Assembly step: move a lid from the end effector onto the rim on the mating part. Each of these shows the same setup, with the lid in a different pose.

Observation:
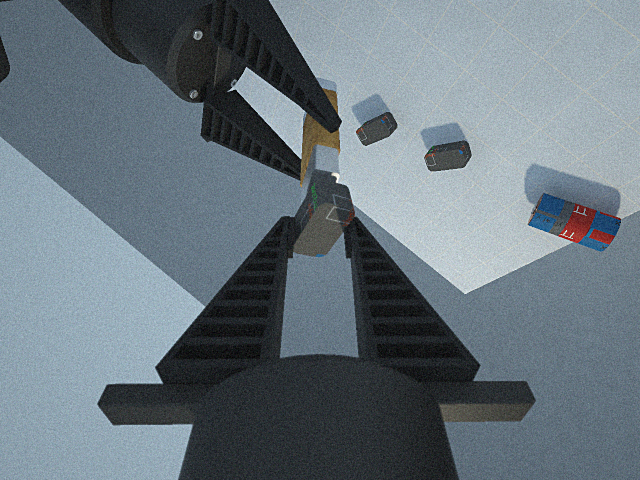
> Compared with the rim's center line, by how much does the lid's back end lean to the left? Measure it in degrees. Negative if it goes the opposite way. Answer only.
-7
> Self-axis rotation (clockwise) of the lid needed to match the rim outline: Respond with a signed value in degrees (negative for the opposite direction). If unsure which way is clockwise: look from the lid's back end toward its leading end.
-10
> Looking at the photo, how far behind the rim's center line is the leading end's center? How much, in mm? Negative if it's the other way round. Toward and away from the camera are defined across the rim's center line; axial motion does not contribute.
-3
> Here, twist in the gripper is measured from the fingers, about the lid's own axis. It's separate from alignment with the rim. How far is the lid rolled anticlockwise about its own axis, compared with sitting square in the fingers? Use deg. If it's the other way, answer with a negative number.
-25
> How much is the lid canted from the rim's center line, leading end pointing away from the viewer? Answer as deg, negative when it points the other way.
0
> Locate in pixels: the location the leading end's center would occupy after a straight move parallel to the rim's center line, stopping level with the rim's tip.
[318, 189]
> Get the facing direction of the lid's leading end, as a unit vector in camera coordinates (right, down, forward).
[-0.13, -0.77, 0.62]
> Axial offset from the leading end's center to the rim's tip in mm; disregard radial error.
12 mm

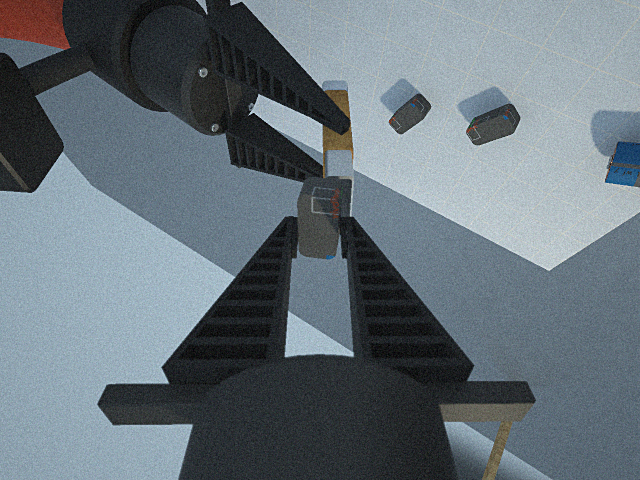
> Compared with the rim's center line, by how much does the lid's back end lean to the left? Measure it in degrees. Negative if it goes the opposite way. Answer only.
8
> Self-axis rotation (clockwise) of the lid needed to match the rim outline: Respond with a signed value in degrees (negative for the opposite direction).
-1
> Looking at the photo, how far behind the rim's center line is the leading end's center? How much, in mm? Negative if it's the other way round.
0
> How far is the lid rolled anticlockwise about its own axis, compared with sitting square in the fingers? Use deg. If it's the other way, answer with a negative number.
-1
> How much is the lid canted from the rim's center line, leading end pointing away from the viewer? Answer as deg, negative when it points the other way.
11
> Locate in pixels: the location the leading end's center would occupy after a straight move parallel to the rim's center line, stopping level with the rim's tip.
[322, 201]
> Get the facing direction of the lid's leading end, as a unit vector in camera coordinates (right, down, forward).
[0.14, -0.63, 0.76]
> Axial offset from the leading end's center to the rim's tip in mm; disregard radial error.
5 mm

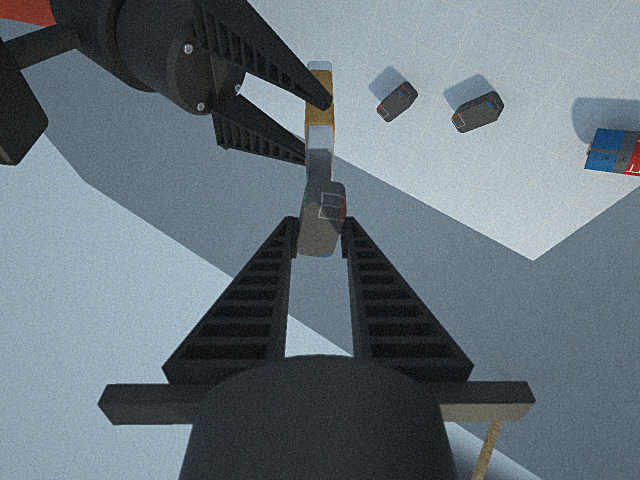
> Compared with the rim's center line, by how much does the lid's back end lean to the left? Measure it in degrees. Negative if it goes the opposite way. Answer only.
0
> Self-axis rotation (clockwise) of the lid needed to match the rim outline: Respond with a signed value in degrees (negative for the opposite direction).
-11
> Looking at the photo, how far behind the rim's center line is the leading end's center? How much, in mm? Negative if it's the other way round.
5
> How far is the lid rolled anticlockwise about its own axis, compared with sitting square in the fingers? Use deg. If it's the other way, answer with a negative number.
-11
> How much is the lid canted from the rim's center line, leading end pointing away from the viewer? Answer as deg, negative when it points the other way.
2
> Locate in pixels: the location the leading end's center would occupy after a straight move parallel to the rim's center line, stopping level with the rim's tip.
[319, 183]
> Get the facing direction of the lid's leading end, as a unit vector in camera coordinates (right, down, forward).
[-0.01, -0.75, 0.66]
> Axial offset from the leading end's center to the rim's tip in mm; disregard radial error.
17 mm

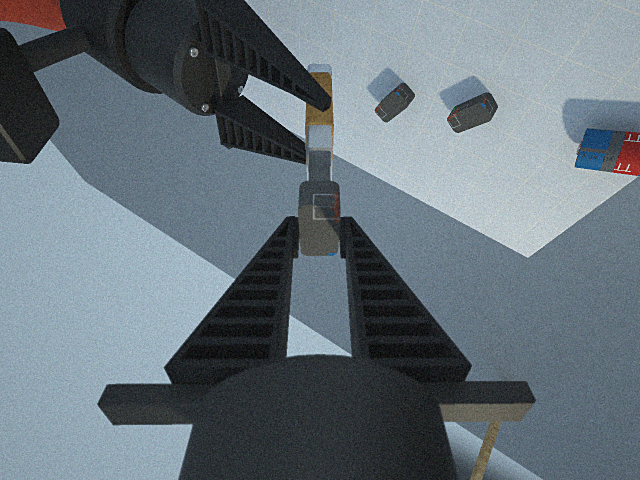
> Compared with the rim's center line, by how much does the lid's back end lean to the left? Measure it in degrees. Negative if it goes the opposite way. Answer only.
0
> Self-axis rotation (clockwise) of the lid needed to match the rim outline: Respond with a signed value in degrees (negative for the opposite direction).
0
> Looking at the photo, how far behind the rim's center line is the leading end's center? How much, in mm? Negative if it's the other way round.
0
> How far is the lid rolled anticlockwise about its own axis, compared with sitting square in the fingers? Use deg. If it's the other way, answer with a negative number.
0
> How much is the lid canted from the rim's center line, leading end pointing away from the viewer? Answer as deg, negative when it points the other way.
0
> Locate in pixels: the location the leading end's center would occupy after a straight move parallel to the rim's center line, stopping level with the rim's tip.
[319, 171]
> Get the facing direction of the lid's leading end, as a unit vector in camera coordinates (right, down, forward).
[-0.01, -0.77, 0.63]
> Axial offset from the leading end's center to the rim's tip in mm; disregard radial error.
24 mm

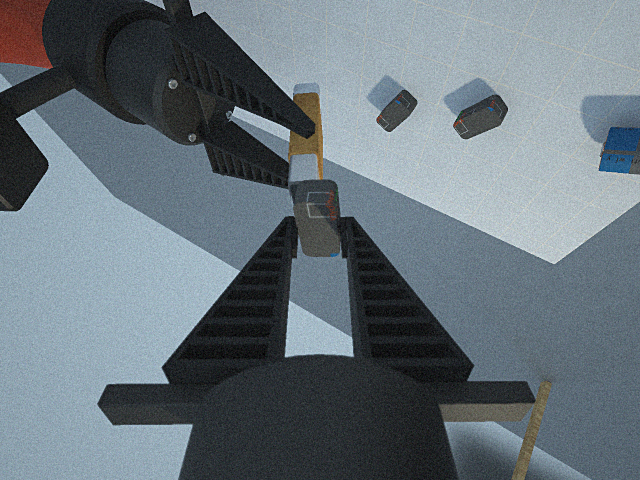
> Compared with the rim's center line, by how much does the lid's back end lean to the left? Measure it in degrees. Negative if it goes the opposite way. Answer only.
6
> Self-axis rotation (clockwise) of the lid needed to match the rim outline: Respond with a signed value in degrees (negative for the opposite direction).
2
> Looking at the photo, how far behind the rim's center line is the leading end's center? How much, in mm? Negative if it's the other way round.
-1
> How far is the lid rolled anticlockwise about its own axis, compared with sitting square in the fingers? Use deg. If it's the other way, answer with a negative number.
7
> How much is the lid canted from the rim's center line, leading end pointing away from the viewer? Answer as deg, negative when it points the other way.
3
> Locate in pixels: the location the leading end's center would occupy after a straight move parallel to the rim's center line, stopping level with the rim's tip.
[321, 204]
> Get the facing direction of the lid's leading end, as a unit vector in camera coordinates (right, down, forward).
[0.09, -0.74, 0.67]
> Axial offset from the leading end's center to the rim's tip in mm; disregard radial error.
3 mm

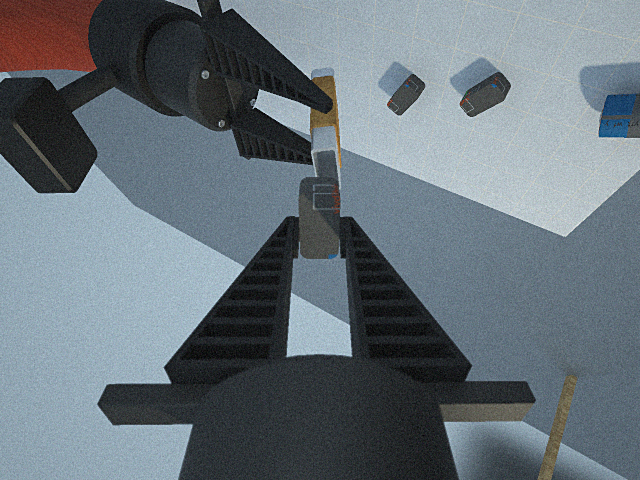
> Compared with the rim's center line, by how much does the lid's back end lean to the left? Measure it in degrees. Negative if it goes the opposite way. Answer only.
-1
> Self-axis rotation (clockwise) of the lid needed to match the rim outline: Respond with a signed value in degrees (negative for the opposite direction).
-8
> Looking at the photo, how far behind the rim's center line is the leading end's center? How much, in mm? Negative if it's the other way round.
-3
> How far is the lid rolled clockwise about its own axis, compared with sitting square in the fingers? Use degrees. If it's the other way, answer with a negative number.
0
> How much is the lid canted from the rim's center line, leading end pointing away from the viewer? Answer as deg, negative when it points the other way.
17
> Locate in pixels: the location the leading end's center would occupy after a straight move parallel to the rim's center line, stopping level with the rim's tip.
[319, 166]
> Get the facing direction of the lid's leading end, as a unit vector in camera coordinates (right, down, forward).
[-0.02, -0.55, 0.83]
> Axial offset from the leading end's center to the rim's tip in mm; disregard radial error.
31 mm

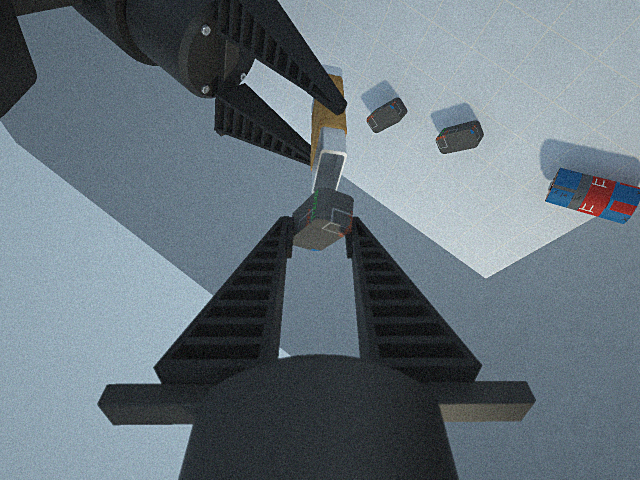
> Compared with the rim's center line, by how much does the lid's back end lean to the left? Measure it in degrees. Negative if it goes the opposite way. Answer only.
7
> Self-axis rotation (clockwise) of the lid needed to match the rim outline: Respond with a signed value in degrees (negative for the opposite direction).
-17
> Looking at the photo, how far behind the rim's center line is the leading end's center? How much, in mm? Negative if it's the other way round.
-2
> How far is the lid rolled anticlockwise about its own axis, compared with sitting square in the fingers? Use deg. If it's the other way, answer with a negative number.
-26
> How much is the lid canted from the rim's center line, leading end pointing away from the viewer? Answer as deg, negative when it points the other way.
-16
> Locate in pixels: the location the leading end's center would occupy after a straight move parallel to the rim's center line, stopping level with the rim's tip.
[321, 172]
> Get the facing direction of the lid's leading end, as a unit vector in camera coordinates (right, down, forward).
[0.10, -0.92, 0.39]
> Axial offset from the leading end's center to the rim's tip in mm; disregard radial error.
23 mm
